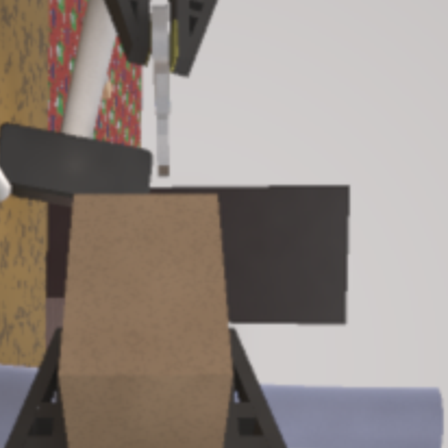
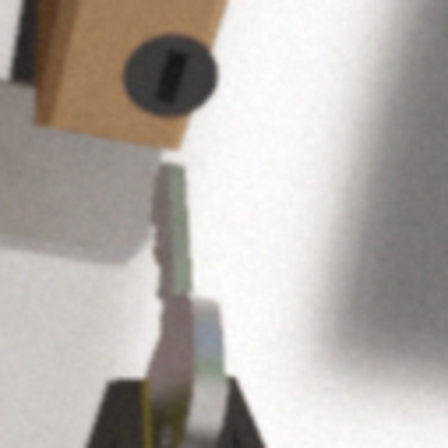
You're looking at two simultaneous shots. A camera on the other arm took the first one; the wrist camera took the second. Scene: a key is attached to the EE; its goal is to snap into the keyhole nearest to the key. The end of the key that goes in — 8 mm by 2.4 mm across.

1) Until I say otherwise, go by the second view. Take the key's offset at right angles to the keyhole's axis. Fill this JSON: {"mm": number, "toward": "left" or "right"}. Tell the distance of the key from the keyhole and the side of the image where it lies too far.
{"mm": 1, "toward": "left"}
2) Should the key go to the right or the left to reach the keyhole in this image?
The right
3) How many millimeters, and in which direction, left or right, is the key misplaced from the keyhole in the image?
1 mm, left
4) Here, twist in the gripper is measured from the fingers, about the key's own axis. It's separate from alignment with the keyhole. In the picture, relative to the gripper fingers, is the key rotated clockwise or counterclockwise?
It's rotated clockwise.
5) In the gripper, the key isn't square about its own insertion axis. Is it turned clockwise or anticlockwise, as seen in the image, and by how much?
clockwise, 19°
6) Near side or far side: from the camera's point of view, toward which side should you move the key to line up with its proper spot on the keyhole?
Far side
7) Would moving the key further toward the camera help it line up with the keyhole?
No
